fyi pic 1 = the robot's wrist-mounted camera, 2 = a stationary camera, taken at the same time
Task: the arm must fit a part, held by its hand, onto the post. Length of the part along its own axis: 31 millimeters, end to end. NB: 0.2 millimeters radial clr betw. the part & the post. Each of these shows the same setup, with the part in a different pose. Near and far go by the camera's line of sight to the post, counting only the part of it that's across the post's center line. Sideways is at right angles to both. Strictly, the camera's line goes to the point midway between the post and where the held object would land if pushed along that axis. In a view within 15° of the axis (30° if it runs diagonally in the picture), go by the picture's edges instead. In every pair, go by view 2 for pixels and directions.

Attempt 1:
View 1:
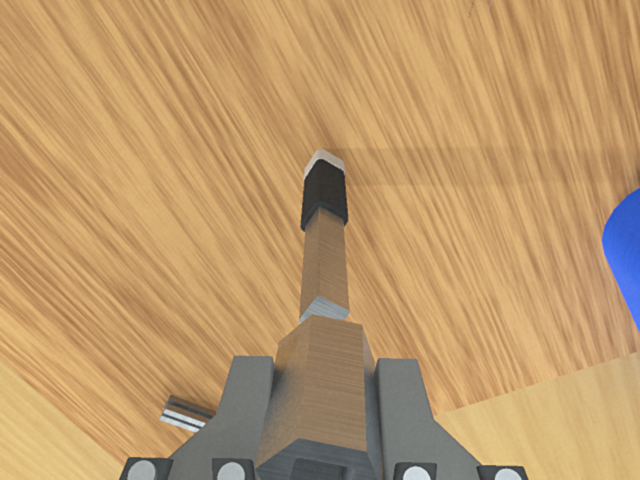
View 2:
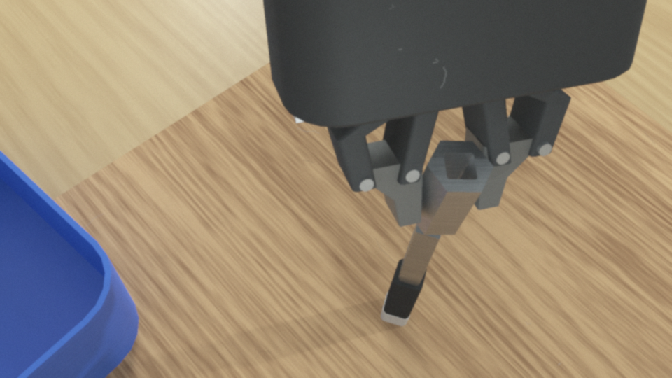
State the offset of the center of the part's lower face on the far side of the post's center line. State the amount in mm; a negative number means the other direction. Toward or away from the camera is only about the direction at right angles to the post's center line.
-1.3
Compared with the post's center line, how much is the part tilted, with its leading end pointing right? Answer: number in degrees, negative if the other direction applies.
-3
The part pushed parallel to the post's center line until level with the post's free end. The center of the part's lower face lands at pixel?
(429, 227)
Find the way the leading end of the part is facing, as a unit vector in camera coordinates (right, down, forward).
[-0.11, 0.48, 0.87]

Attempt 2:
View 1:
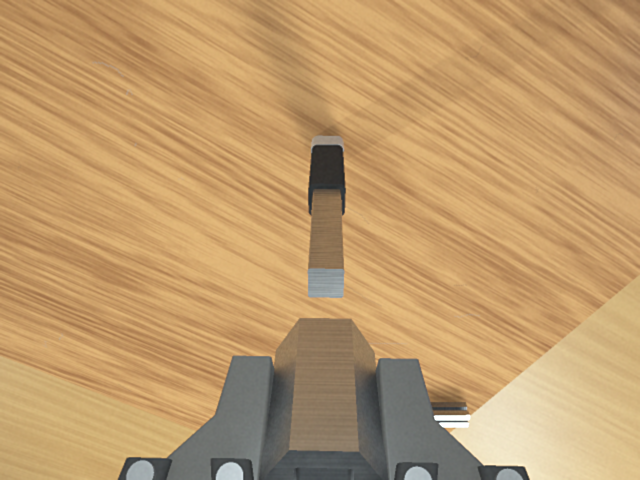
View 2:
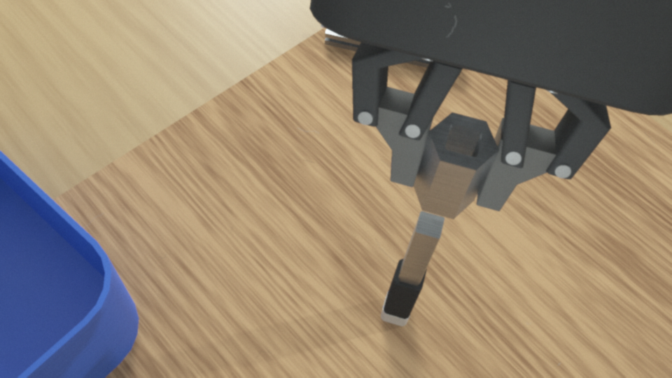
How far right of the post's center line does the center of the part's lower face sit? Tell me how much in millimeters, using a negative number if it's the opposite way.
0.0
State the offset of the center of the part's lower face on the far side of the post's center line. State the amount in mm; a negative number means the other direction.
0.0
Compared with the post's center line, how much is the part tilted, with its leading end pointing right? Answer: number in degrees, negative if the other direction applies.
0
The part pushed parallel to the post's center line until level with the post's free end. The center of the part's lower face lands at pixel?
(430, 224)
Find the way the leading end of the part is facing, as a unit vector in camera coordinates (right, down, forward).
[-0.06, 0.50, 0.86]

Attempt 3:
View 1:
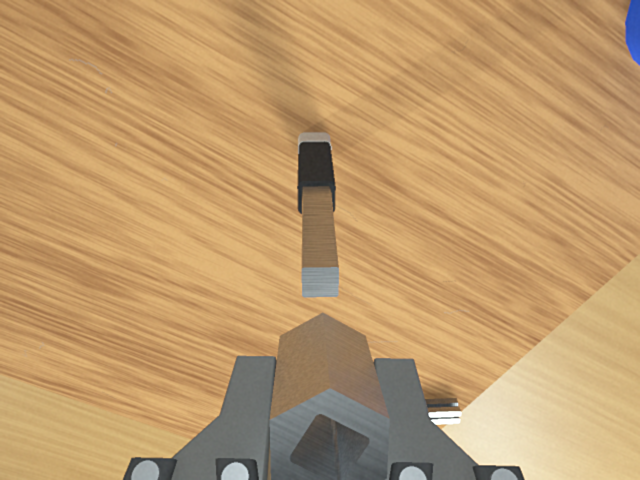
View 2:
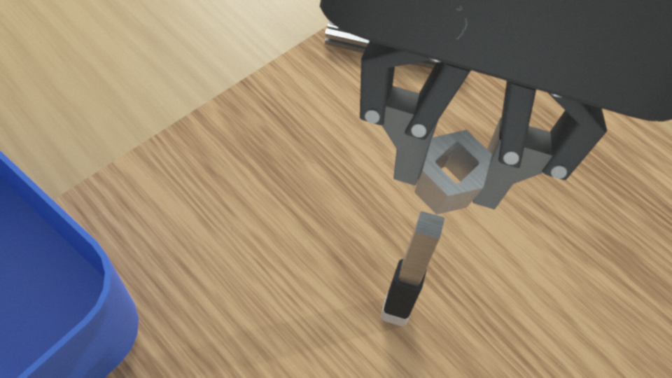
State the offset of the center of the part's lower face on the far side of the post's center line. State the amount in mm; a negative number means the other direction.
4.4
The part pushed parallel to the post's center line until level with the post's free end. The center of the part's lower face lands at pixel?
(432, 214)
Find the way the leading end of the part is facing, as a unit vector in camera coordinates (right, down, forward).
[0.04, 0.22, 0.98]

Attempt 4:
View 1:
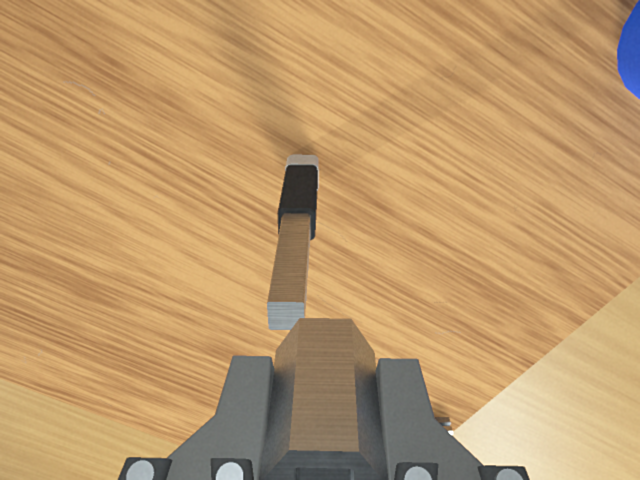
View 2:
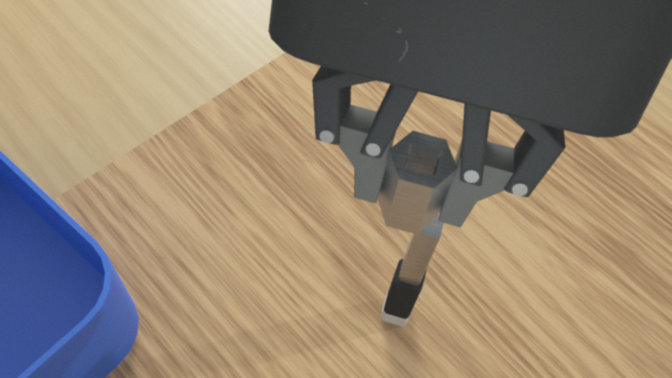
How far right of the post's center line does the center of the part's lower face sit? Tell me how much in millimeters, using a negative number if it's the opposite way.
-9.7
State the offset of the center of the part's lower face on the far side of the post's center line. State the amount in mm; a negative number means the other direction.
-6.8
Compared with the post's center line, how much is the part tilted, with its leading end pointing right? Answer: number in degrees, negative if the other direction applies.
0
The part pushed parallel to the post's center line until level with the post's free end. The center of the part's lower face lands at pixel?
(400, 230)
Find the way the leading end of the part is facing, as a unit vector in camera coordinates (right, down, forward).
[-0.06, 0.50, 0.86]

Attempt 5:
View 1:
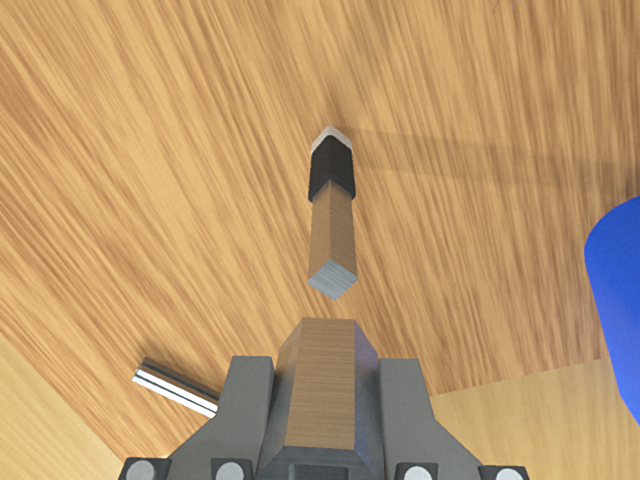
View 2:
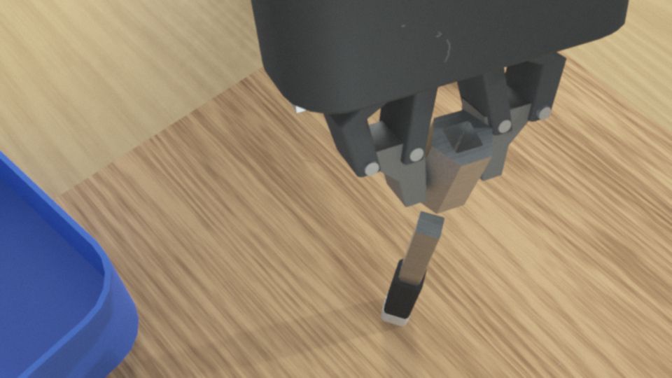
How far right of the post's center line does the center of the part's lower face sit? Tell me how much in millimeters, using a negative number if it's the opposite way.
-2.2
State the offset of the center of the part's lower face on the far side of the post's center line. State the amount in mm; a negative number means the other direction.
3.6
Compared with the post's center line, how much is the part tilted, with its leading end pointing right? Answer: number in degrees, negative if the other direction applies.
-3
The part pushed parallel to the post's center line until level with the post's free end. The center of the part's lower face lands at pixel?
(427, 214)
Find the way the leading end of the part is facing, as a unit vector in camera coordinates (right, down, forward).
[-0.11, 0.50, 0.86]

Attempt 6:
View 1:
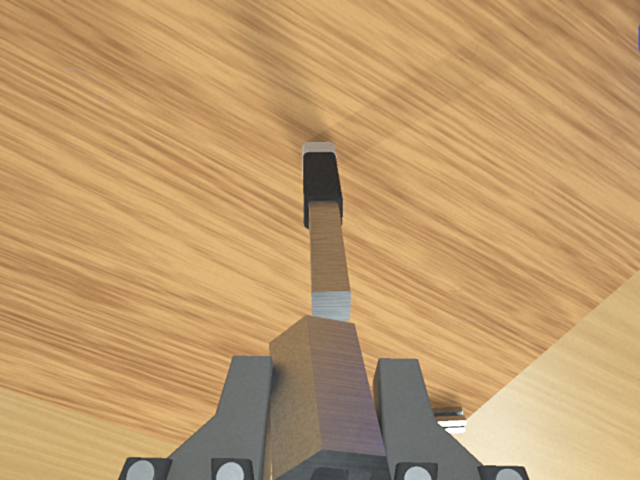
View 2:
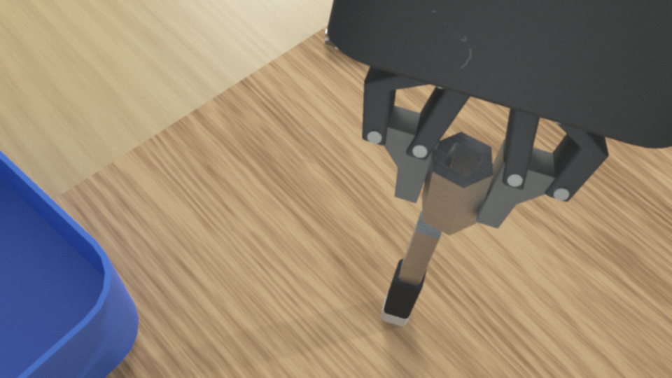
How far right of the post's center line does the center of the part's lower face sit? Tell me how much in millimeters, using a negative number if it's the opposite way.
3.9
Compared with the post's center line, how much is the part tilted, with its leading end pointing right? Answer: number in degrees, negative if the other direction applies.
4
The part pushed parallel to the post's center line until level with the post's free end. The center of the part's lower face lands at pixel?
(440, 227)
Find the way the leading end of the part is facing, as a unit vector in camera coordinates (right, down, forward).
[0.00, 0.53, 0.85]
